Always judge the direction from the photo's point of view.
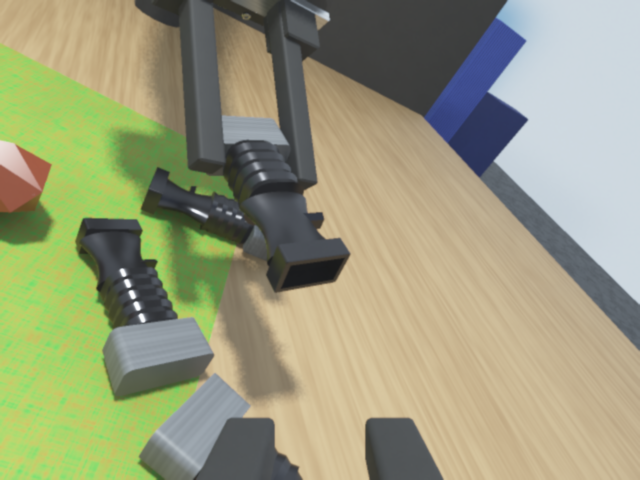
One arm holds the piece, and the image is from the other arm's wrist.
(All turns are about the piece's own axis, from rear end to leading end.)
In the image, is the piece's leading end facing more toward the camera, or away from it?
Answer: toward

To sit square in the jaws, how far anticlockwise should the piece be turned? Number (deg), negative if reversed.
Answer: -13.4

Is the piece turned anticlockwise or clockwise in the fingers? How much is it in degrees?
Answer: 13.4° anticlockwise
